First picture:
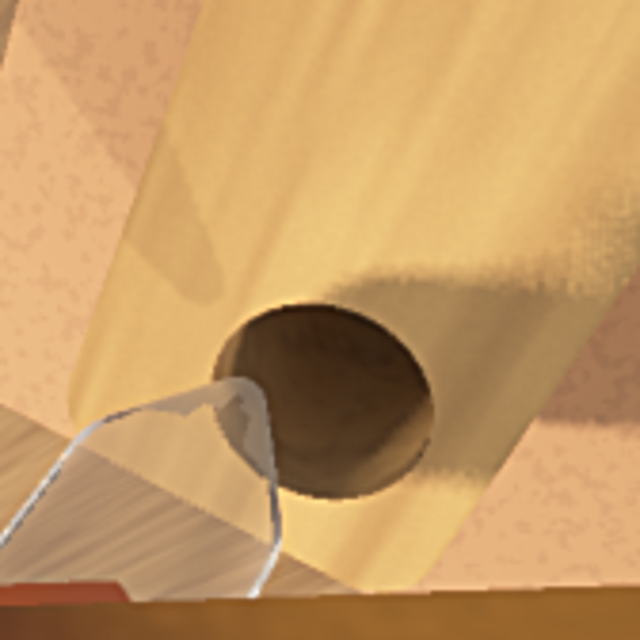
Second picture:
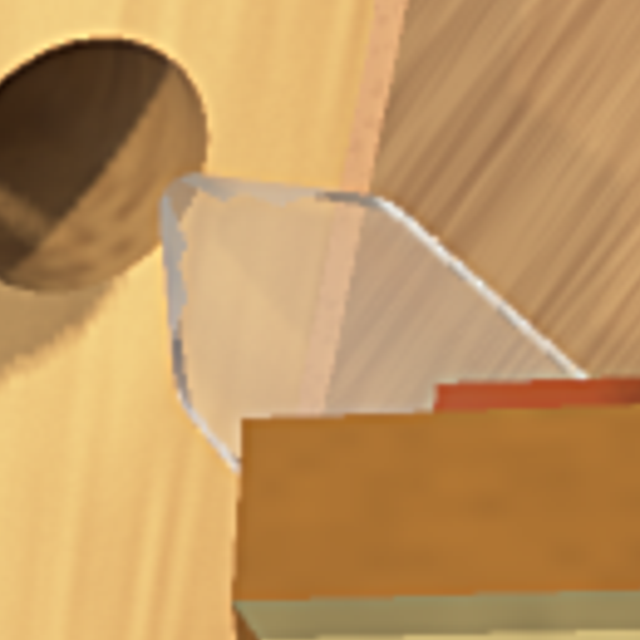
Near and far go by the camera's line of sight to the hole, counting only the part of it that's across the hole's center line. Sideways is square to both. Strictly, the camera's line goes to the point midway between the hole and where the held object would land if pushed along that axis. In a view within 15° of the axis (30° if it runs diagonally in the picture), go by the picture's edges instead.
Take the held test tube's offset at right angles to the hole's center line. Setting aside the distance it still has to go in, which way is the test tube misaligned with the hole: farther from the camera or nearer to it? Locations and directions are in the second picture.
Farther
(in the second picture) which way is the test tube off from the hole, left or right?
right
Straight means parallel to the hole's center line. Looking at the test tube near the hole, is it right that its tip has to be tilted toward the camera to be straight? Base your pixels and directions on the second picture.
Yes
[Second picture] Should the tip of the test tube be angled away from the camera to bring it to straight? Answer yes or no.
no
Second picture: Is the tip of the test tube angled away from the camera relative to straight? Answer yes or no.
yes
